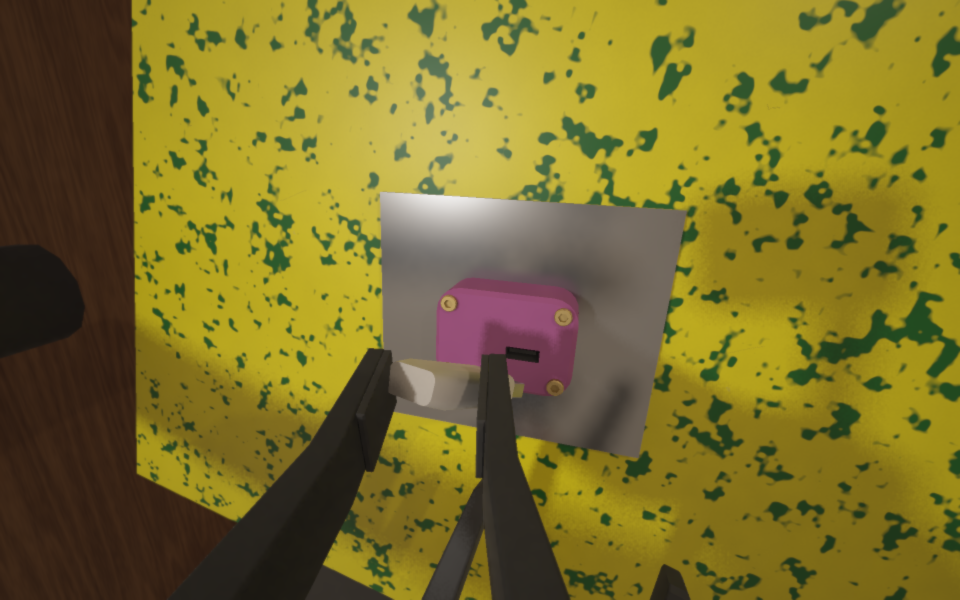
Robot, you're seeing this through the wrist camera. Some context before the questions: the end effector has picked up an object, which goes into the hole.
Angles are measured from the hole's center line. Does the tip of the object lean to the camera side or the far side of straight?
It leans to the far side, by 19°.

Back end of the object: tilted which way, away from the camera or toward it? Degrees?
Toward the camera, 19°

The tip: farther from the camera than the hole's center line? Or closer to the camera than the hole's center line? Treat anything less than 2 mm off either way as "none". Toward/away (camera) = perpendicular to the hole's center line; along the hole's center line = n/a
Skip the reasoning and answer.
farther

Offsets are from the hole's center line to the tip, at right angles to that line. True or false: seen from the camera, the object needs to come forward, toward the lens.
True

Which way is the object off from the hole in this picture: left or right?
left

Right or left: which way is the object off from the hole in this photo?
It's off to the left.

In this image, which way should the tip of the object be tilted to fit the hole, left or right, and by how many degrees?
Left, 27 degrees

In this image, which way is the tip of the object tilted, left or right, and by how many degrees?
Right, 27 degrees

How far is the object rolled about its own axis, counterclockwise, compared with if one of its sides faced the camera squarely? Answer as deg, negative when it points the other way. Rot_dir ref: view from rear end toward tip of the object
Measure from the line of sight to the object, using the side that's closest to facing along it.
-13

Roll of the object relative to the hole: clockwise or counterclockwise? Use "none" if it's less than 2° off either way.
none

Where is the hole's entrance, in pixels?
(522, 354)

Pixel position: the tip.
(507, 385)

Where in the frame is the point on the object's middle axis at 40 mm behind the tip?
(429, 383)

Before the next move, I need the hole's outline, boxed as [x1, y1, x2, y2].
[504, 346, 539, 363]

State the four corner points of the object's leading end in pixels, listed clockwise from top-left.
(493, 374), (525, 383), (522, 397), (490, 387)

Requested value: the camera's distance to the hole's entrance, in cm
14.5 cm

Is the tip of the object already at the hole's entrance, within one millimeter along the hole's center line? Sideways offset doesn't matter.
no

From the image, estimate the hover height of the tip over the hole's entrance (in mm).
15.1 mm

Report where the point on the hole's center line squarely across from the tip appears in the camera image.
(515, 373)

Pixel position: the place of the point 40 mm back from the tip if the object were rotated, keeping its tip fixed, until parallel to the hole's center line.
(478, 465)
